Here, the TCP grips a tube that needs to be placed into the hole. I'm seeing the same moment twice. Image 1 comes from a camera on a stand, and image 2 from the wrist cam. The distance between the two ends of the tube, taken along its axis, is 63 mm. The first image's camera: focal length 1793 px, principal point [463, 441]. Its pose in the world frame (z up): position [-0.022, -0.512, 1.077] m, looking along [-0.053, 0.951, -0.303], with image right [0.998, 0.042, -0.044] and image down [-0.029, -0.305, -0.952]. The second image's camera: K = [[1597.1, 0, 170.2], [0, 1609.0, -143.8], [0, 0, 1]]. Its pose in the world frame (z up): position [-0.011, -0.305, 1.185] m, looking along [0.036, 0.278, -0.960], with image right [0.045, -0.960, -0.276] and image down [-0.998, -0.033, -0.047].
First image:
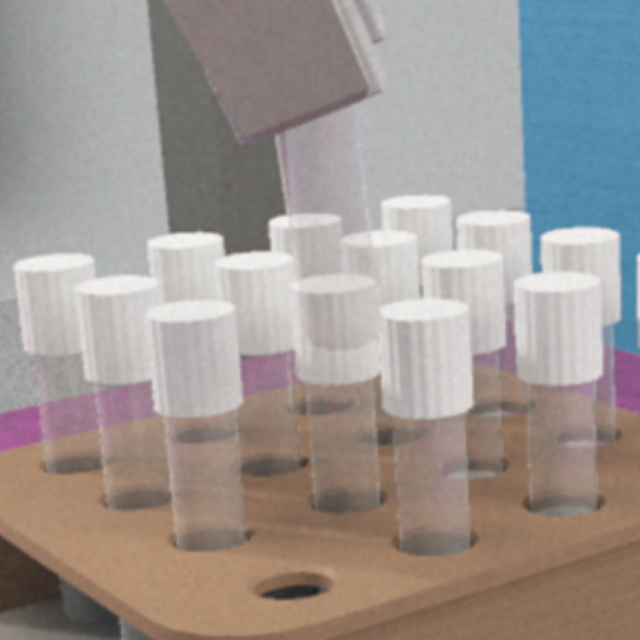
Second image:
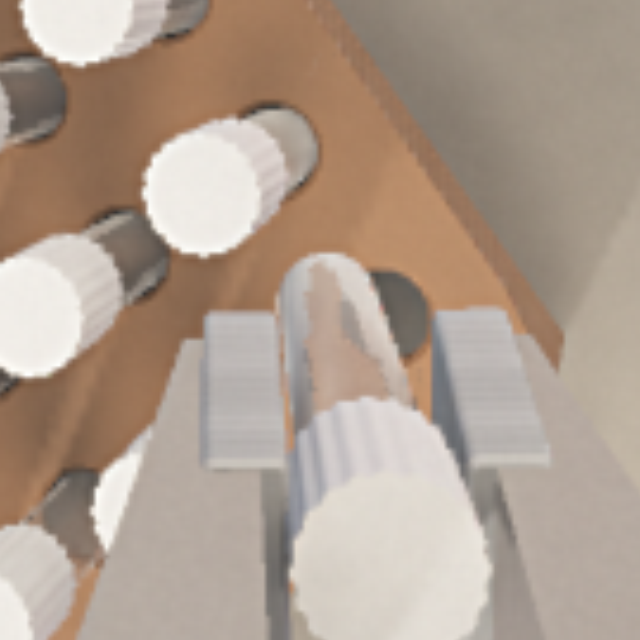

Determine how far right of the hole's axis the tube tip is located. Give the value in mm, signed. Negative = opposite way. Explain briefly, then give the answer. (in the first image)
Tip at [345, 334], hole at [293, 582]
Gap along the axis ≈ 35.7 mm
Pushed straight in, it lands at [361, 577]
Its miss has a component of 68.4 px right
Scale that way ≈ 7.07 px/mm
Offset = 68.4 / 7.07 = 9.7 mm
Answer: 9.7

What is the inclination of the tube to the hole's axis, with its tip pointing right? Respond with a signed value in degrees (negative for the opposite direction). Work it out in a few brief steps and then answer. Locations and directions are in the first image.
Tip at [345, 334]
20 mm back along its center line: [326, 199]
If it were straight, that would be at [335, 187]
The difference has a component of 11.1 px left
At about 7.63 px/mm, that's 11.1 / 7.63 = 1.5 mm
Its back end leans asin(1.5 / 20) = 4° that way, so its tip points right
Answer: 4

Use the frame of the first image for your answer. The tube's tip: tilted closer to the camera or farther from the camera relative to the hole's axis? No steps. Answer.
Farther
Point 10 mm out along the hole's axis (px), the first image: [287, 515]
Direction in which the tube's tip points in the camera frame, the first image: [0.09, 0.85, 0.53]
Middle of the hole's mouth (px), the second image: [383, 317]
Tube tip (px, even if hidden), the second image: [327, 300]
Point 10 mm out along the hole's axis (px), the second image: [370, 336]
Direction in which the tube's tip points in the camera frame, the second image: [0.03, 0.00, 1.00]
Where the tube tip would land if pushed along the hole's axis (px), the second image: [378, 238]

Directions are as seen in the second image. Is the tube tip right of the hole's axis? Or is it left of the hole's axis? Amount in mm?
0.5 mm left
